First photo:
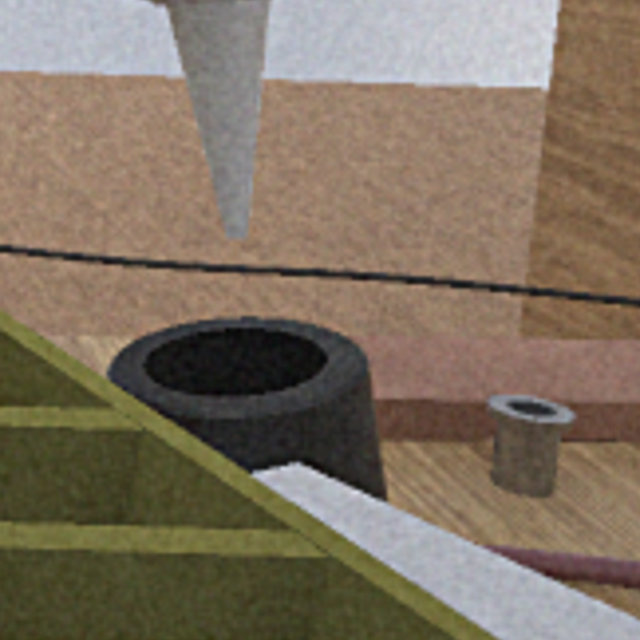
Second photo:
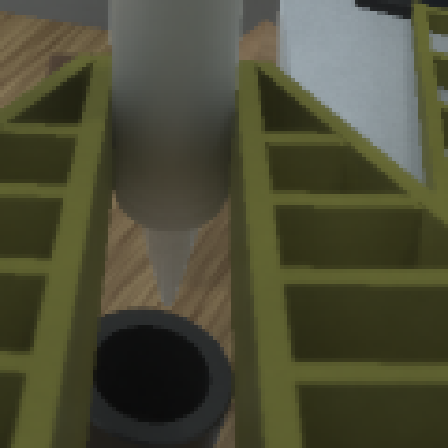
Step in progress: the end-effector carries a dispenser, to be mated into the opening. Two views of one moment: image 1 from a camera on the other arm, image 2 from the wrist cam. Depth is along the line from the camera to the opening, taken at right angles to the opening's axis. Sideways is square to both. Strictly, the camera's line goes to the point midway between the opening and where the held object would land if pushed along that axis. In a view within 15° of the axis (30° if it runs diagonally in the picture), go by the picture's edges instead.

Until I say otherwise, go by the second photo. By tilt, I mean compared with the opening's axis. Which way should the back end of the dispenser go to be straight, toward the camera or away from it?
Away from the camera, by 5°.
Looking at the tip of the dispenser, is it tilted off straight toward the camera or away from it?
Away
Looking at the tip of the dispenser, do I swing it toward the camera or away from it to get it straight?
Toward
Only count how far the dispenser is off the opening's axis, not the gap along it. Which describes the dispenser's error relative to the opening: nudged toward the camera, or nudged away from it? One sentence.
It's nudged away from the camera.
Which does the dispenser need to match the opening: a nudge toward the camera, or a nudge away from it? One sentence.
It needs a nudge toward the camera.
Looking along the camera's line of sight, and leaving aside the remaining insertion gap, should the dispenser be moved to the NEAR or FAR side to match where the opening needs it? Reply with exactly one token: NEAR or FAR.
NEAR
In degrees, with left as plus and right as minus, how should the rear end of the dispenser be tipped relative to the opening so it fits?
-8°
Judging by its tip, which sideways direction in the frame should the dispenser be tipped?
Left
